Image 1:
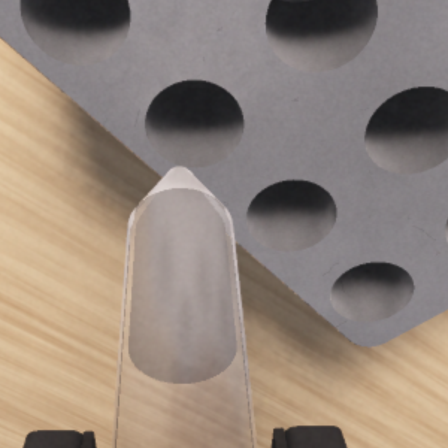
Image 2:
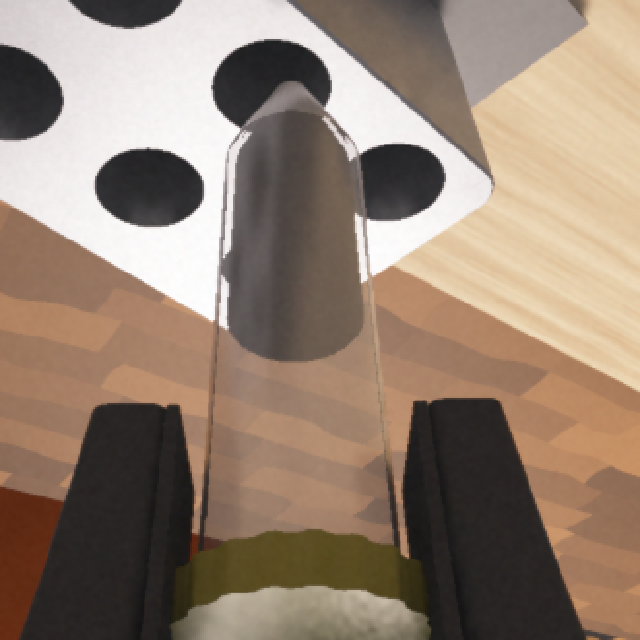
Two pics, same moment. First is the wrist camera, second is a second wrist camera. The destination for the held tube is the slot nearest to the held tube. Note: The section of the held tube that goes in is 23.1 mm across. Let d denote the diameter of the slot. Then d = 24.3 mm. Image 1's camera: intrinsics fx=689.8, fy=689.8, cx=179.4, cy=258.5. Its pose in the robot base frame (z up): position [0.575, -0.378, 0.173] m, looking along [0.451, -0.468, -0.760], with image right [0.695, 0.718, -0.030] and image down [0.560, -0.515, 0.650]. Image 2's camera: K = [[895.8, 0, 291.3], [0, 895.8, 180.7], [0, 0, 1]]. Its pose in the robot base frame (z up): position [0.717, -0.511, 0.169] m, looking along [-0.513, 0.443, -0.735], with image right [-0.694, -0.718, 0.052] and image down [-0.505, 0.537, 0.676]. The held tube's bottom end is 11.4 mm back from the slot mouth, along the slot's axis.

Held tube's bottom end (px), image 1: [179, 176]
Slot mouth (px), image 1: [194, 125]
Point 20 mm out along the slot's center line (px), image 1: [193, 170]
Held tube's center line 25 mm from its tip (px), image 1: [180, 243]
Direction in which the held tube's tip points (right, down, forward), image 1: [-0.01, -0.66, 0.75]
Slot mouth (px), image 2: [271, 89]
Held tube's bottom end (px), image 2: [291, 93]
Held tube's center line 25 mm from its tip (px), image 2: [292, 182]
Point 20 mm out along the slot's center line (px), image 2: [275, 153]
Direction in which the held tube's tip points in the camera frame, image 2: [-0.01, -0.66, 0.75]
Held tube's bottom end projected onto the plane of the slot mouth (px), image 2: [288, 58]
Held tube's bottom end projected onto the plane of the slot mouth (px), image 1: [180, 151]

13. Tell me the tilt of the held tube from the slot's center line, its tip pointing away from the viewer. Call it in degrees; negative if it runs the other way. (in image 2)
1

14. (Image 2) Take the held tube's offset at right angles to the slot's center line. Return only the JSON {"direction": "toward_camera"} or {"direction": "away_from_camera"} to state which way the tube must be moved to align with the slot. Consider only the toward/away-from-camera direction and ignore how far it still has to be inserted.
{"direction": "away_from_camera"}

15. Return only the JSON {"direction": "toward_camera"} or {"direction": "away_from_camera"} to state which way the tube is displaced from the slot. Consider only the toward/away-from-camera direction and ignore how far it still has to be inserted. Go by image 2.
{"direction": "toward_camera"}
